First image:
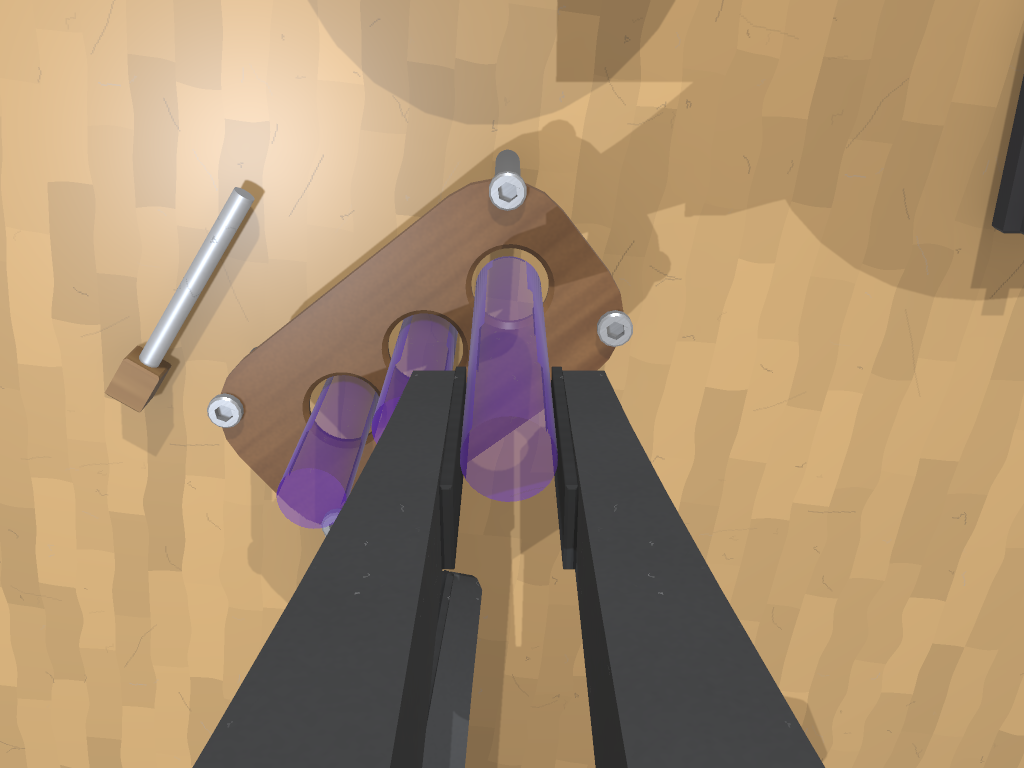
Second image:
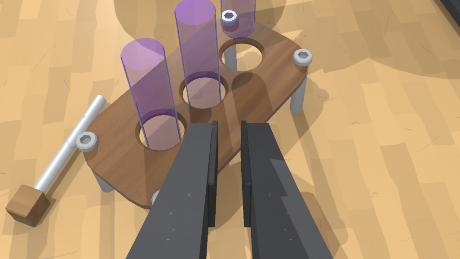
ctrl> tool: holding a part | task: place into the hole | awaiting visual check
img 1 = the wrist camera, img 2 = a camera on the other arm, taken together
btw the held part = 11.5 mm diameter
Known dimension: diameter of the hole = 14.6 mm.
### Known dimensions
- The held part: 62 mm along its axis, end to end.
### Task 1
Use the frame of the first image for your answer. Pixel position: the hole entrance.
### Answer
(510, 287)
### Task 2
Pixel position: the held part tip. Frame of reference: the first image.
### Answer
(508, 285)
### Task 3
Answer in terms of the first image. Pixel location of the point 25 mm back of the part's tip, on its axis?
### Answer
(508, 339)
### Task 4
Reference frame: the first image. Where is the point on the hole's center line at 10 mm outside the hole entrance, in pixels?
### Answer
(510, 304)
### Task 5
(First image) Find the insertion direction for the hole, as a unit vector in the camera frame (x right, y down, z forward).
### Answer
[0.00, -0.40, 0.92]
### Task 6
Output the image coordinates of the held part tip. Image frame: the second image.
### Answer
(238, 28)
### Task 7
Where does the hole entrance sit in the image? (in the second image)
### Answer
(241, 53)
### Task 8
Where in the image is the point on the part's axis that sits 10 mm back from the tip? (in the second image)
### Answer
(238, 5)
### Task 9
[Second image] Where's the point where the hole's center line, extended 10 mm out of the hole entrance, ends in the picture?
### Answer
(241, 32)
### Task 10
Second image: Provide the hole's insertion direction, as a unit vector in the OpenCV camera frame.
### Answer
[0.03, 0.58, 0.82]
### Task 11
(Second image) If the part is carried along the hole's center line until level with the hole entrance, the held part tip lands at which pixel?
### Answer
(238, 47)
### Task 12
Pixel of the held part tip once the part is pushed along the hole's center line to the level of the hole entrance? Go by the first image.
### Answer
(508, 270)
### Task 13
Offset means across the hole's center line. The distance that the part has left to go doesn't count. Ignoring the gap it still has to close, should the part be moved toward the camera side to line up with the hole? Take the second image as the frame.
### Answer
Yes
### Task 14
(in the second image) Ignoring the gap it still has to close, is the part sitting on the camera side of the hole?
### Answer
No
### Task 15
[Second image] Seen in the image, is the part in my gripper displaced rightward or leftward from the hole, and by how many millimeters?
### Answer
Leftward, 1.1 mm
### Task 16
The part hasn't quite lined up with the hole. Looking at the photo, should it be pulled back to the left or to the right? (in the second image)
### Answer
It should be pulled back to the right.
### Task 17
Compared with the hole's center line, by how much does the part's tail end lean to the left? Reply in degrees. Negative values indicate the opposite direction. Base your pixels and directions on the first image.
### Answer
0
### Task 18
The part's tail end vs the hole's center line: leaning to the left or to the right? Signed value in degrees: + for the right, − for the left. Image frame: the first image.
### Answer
0
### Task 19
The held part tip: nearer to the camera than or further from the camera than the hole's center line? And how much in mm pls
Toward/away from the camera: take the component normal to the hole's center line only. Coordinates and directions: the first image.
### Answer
3.3 mm nearer
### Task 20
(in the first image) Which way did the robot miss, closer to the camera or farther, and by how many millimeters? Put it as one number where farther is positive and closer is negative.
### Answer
-3.3 mm
